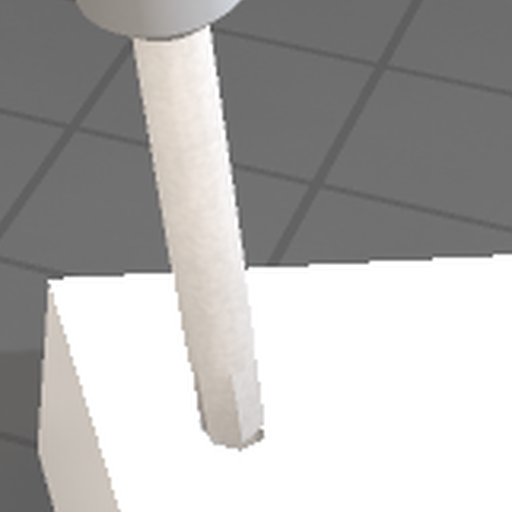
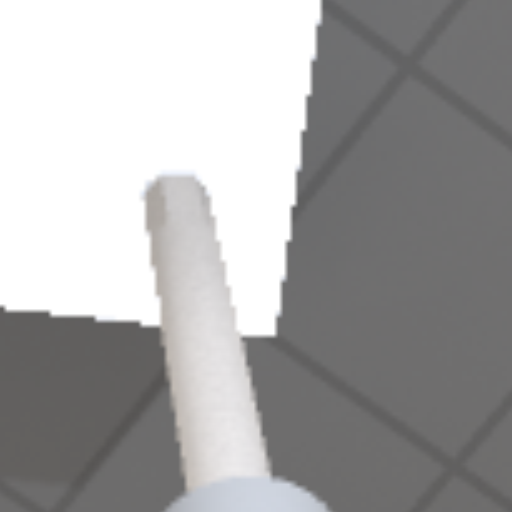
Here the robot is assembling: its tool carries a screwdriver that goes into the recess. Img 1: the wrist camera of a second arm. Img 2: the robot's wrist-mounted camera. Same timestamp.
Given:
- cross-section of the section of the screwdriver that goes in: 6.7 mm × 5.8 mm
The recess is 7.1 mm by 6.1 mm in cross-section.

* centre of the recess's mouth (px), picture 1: (232, 429)
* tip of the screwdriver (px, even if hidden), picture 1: (232, 422)
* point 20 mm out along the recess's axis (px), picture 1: (251, 261)
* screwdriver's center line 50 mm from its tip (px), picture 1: (170, 31)
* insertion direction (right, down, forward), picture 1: [0.00, 0.84, 0.54]
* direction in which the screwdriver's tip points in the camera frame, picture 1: [0.22, 0.73, 0.65]
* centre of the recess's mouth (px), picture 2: (175, 194)
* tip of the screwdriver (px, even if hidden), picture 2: (175, 197)
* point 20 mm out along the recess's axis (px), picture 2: (173, 253)
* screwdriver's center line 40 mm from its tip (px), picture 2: (220, 437)
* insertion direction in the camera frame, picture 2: [0.03, -0.36, 0.93]
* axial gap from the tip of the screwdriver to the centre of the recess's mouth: 1 mm
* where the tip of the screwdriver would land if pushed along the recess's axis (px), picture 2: (175, 194)
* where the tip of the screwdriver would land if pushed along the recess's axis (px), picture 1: (231, 429)

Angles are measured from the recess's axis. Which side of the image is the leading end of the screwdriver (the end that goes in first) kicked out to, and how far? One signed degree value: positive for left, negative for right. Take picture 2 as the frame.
6.1°

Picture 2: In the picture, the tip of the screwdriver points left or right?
left

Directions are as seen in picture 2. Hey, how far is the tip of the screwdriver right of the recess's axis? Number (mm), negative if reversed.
0

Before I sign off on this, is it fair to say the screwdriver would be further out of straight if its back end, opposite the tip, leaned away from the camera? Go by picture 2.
Yes

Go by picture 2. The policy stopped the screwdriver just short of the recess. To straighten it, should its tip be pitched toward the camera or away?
Its tip should be pitched away from the camera.

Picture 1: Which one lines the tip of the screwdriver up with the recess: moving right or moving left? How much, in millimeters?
0 mm
